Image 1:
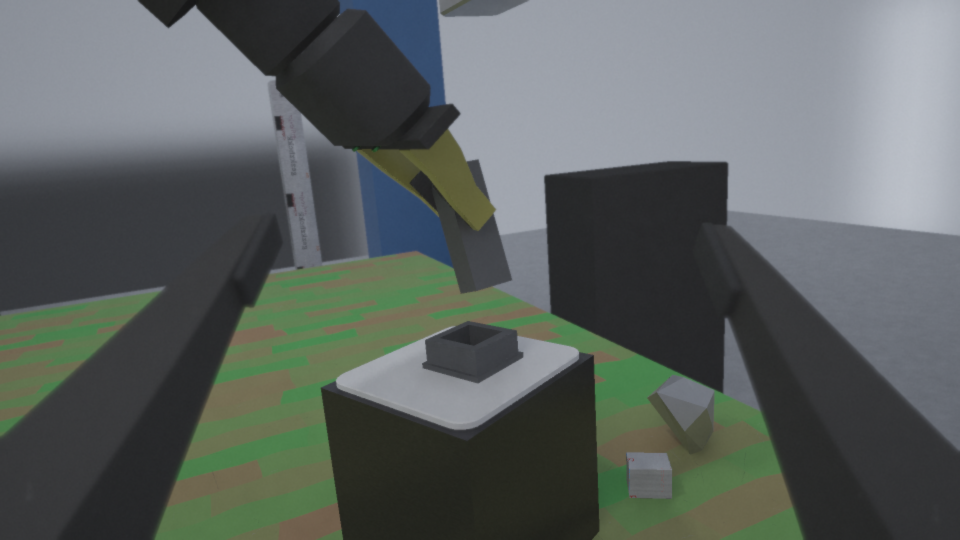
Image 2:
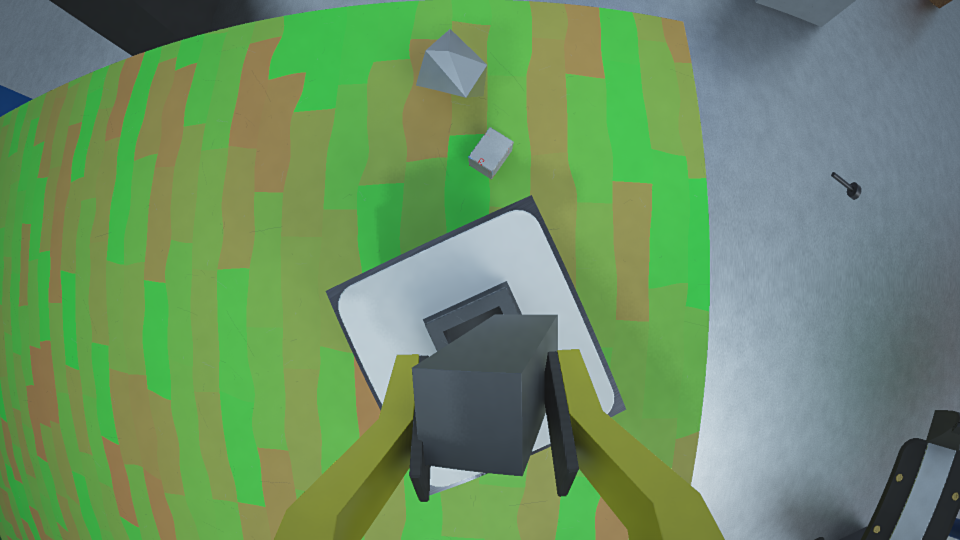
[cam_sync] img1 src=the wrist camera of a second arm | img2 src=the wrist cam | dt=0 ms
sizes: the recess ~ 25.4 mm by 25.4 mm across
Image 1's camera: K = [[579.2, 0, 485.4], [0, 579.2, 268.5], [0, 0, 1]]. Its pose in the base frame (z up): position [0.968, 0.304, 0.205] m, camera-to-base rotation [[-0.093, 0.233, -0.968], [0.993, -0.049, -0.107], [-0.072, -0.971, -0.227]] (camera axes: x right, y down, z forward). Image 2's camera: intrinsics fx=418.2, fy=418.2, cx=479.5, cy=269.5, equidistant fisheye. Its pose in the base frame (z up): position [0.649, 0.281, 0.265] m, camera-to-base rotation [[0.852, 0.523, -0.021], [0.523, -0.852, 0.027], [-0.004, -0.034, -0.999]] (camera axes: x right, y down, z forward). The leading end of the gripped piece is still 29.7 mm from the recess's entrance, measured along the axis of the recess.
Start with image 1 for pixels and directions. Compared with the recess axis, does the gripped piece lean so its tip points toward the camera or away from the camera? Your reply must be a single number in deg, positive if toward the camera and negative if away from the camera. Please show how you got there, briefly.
If it were straight, the gripped piece would be seen about 75° from end-on
It's seen about 88° from end-on
Its rear end leans 88 - 75 = 13° away from the camera, so its tip points toward the camera
Final answer: 13
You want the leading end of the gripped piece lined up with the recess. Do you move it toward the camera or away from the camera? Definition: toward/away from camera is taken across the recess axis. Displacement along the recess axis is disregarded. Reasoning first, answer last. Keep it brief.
Tip at (486, 287), recess at (471, 334)
Gap along the axis ≈ 29.7 mm
Pushed straight in, it lands at (490, 339)
Its miss has a component of 6.7 px toward the camera
Scale that way ≈ 0.62 px/mm
Offset = 6.7 / 0.62 = 10.8 mm
Final answer: away
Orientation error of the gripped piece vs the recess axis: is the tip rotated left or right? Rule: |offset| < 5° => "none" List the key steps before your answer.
Tip at (486, 287)
30 mm back along its center line: (470, 232)
If it were straight, that would be at (481, 231)
The difference has a component of 11.0 px left
At about 1.9 px/mm, that's 11.0 / 1.9 = 5.8 mm
Its rear end leans asin(5.8 / 30) = 11° that way, so its tip points right
Final answer: right
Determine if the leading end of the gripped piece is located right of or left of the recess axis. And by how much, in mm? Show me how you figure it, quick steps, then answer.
Tip at (486, 287), recess at (471, 334)
Gap along the axis ≈ 29.7 mm
Pushed straight in, it lands at (490, 339)
Its miss has a component of 18.4 px right
Scale that way ≈ 1.81 px/mm
Offset = 18.4 / 1.81 = 10.2 mm
Final answer: right, 10.2 mm
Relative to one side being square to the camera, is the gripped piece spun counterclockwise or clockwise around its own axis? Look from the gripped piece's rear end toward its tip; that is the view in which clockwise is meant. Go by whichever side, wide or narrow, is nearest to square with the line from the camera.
counterclockwise
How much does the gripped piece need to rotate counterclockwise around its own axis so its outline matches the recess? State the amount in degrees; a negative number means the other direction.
23
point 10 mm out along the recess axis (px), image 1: (469, 317)
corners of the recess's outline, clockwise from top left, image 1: (439, 338), (468, 324), (502, 331), (473, 345)
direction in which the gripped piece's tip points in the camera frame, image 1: [0.27, 0.96, 0.01]
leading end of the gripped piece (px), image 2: (526, 345)
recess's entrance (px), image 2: (484, 346)
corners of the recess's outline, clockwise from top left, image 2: (442, 331), (499, 305), (525, 361), (468, 386)
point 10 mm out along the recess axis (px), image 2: (484, 350)
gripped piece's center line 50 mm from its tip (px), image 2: (488, 396)
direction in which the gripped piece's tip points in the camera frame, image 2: [0.28, -0.06, 0.96]
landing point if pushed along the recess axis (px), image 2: (518, 335)
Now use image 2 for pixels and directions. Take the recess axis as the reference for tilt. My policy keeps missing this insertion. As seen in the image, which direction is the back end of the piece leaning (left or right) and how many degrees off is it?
Left, 16 degrees
